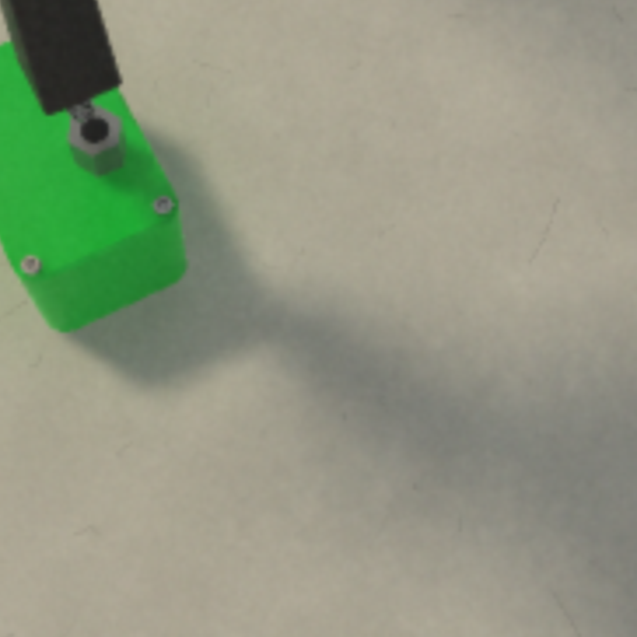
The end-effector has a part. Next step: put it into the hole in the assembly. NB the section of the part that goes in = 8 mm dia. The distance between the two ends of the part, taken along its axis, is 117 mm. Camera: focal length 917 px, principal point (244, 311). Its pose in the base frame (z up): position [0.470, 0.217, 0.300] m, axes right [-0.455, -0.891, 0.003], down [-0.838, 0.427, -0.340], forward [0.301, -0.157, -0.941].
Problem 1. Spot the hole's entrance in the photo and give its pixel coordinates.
(94, 130)
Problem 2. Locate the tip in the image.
(81, 110)
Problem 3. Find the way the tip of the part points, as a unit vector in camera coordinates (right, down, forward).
[0.02, 0.40, 0.92]
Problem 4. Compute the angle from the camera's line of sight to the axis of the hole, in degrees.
32
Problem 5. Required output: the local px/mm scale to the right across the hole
3.4
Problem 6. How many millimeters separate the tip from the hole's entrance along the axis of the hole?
12.2 mm
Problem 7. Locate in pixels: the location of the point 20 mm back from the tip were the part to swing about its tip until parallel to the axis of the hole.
(69, 69)
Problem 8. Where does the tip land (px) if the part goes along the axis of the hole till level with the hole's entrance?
(88, 133)
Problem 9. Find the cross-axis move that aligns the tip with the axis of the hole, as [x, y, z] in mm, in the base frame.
[0.1, -2.1, 0.0]
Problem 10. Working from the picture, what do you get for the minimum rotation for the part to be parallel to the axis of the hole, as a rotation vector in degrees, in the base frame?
[0, -4, 0]
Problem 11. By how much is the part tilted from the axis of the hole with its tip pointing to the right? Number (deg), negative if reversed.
0
